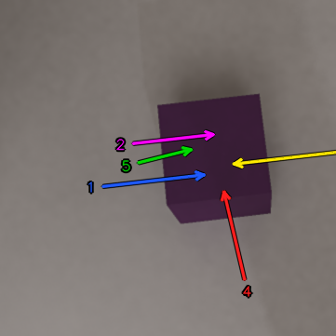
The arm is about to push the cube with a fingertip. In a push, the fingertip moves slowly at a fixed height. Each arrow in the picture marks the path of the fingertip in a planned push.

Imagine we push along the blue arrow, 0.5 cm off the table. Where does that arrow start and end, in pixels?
From (103, 186) to (203, 174)

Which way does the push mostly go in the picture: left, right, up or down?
right

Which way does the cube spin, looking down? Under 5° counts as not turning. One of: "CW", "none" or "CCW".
none
